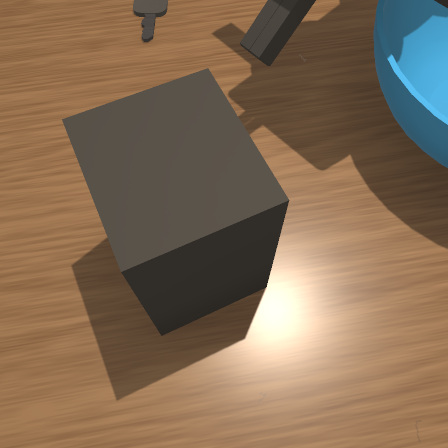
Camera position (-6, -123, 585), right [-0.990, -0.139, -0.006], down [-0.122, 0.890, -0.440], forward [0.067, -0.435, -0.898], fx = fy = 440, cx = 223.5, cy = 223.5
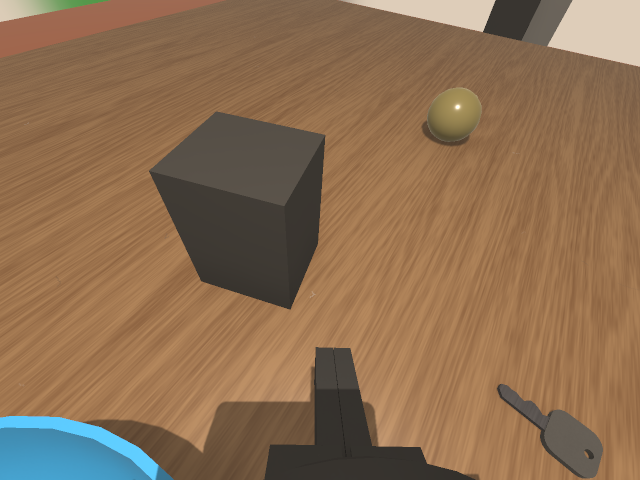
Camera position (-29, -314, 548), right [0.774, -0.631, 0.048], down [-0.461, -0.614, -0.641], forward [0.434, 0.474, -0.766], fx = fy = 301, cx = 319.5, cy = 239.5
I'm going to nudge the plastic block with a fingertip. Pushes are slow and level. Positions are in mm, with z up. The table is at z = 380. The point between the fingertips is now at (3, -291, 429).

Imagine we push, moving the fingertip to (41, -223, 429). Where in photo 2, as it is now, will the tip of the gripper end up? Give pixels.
(303, 219)

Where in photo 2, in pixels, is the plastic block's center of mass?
(255, 217)

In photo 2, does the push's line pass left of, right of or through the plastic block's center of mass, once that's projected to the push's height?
Right of it

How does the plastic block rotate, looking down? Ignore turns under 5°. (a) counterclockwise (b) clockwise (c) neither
a

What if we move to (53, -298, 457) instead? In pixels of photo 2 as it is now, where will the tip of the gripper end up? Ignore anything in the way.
(447, 268)

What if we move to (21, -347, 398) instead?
(449, 472)

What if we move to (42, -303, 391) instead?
(396, 357)
